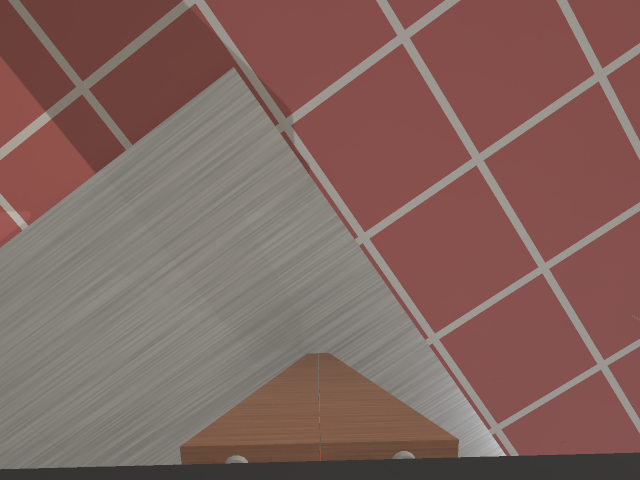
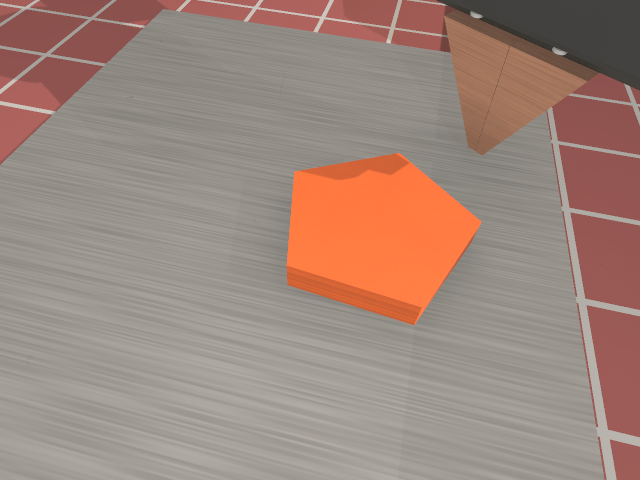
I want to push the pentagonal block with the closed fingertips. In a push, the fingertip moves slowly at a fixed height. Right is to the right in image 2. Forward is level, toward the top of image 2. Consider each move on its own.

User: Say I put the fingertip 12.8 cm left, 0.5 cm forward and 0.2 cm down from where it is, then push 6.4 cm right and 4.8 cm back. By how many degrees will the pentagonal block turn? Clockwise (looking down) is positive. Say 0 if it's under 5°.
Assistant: 0

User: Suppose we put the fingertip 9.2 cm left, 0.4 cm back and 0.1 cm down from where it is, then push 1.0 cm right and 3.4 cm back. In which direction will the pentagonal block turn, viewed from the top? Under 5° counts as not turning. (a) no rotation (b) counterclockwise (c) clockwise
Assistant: b

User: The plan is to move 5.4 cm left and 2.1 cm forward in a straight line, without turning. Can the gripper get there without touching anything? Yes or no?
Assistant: Yes

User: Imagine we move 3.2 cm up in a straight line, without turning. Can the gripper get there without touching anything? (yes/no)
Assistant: yes

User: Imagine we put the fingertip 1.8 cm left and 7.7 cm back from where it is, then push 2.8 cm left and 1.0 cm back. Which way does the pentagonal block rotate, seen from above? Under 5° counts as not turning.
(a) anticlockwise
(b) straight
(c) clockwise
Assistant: c

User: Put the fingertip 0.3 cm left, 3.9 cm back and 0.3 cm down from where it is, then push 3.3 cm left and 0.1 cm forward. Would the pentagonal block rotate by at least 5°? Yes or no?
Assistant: Yes
